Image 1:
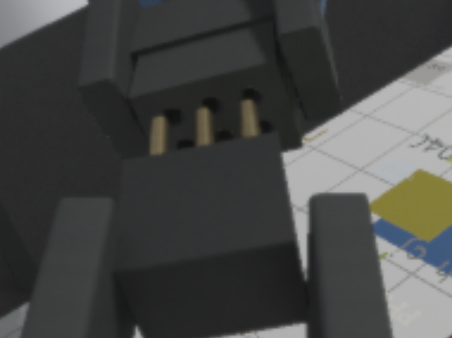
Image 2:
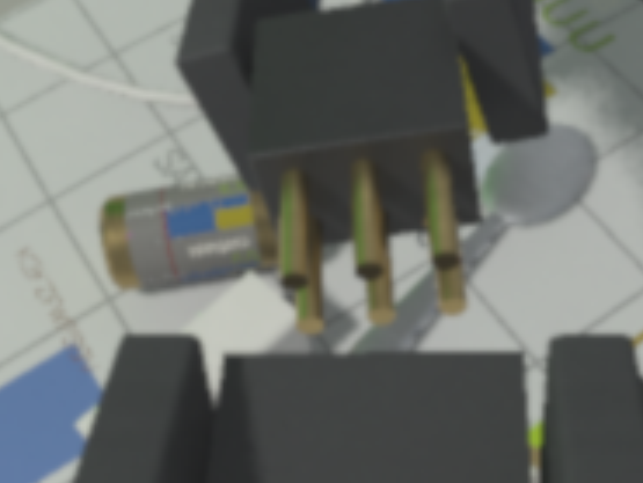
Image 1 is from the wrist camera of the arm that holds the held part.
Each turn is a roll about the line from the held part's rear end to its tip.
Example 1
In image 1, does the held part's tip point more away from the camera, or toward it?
Away
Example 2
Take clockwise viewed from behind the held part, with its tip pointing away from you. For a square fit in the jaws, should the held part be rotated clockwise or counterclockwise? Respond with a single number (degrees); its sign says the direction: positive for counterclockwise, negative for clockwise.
-8.4
